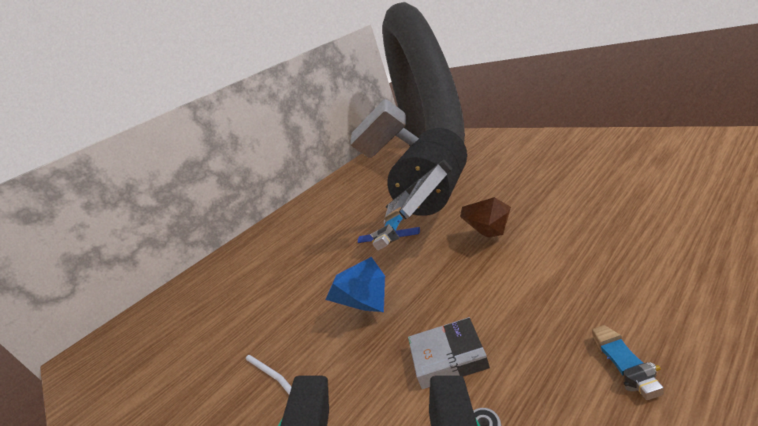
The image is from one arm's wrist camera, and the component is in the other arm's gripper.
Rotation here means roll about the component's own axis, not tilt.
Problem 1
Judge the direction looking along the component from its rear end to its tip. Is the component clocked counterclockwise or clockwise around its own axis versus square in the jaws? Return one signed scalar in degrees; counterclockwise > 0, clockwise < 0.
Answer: +8
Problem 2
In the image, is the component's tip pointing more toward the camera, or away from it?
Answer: toward
